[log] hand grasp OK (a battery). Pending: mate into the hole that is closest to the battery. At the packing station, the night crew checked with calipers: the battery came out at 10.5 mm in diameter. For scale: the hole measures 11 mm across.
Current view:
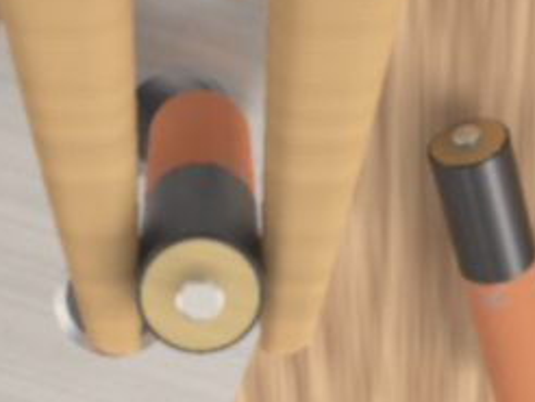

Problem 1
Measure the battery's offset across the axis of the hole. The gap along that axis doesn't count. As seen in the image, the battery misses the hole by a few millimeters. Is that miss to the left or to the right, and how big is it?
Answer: To the right, 2.7 mm
